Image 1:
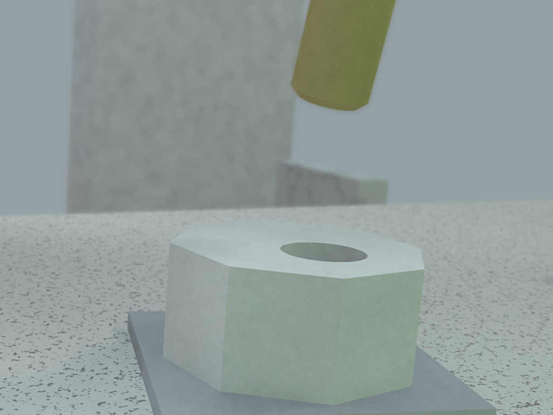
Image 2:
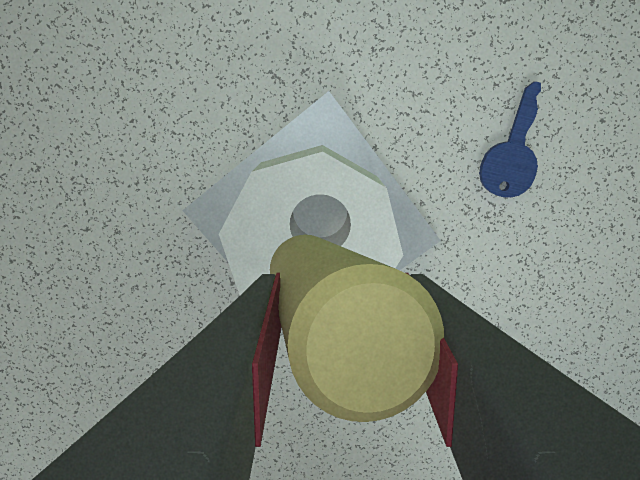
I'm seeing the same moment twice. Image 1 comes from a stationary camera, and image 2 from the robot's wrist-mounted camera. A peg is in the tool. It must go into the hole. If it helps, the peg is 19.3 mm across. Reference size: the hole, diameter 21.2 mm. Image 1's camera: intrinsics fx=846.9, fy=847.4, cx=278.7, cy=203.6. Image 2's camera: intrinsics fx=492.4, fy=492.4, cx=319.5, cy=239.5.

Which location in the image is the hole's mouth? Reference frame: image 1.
(323,251)

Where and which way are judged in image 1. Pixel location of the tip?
(327,100)

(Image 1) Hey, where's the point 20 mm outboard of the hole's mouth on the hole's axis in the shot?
(331,169)

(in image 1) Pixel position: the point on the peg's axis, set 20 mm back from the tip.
(348,18)

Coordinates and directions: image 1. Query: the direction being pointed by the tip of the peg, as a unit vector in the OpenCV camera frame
[-0.22, 0.91, 0.35]

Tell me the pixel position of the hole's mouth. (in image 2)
(320,224)

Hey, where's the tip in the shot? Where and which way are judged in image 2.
(304,269)

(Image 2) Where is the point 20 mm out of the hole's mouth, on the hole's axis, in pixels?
(320,239)

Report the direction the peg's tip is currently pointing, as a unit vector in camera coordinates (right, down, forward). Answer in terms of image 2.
[-0.13, -0.06, 0.99]

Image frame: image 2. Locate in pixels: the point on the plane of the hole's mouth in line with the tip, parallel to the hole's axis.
(307,235)

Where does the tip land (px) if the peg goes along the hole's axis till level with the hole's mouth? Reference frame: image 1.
(314,246)

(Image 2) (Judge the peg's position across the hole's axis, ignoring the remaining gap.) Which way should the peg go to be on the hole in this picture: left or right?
right

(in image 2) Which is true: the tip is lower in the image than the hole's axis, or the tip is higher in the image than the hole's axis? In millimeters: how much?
lower, 4 mm

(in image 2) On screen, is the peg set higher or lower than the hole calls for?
lower

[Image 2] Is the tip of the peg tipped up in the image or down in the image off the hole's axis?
down

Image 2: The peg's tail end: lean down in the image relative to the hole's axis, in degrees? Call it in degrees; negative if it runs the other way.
-12

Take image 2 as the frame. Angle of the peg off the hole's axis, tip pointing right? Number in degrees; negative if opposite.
-7

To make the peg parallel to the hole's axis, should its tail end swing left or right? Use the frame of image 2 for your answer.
left

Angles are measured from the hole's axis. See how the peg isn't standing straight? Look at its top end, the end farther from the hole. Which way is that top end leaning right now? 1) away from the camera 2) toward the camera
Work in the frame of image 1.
2

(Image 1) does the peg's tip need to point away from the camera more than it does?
no
